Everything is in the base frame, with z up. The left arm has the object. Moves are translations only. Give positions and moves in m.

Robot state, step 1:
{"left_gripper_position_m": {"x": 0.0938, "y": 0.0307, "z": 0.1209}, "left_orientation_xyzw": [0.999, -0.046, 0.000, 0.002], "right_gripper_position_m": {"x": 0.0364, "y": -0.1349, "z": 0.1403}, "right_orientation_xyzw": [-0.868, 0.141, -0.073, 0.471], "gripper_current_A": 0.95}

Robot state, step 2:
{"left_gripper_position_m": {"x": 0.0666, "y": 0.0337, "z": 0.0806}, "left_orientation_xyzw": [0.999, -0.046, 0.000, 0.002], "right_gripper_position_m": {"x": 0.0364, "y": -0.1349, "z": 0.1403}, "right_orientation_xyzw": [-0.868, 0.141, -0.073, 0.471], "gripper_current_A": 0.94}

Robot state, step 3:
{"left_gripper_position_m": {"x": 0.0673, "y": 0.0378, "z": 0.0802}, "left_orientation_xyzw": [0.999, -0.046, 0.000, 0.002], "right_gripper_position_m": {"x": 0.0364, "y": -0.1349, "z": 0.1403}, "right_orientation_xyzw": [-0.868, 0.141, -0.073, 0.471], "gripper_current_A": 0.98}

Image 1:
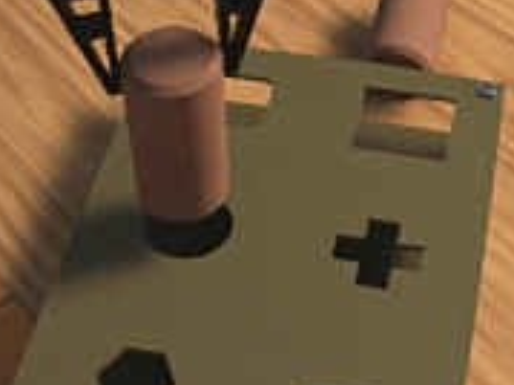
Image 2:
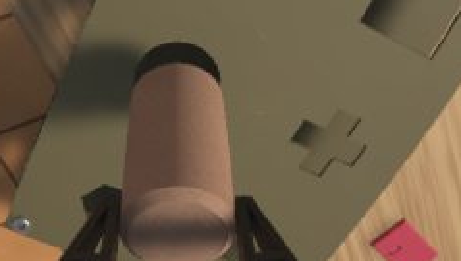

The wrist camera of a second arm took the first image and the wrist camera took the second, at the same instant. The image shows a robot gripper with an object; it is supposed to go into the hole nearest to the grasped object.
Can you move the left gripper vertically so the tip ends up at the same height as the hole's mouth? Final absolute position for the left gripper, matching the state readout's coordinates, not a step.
{"x": 0.0673, "y": 0.0378, "z": 0.0680}
